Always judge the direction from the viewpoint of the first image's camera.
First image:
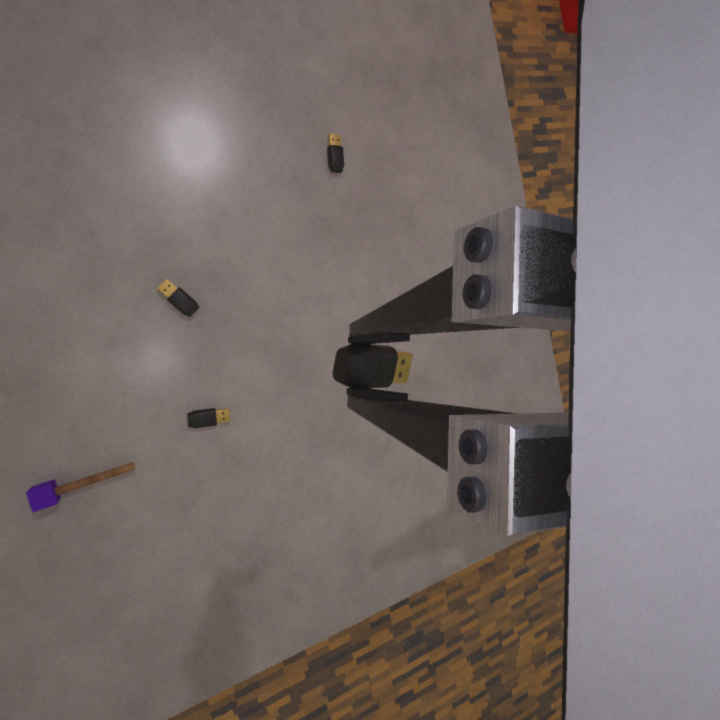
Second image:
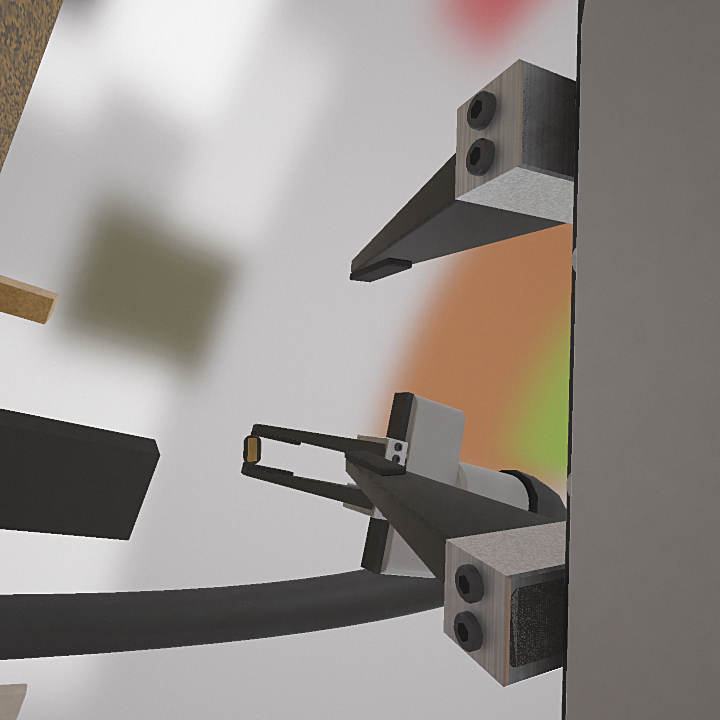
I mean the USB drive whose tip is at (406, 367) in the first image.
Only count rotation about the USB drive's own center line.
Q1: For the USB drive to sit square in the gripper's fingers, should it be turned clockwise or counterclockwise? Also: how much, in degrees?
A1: 14° counterclockwise
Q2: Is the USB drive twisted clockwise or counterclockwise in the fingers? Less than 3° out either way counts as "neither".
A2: clockwise
